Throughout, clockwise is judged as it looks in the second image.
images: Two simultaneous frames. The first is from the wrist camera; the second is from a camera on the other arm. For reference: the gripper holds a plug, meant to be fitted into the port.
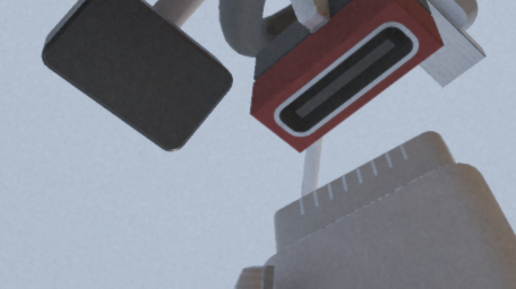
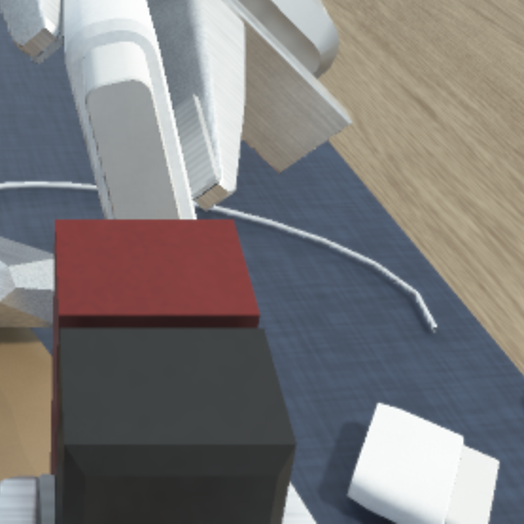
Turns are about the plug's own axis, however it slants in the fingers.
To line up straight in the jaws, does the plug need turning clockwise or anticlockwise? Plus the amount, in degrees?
anticlockwise, 30 degrees
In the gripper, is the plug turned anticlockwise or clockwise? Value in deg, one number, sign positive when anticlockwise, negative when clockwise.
-30
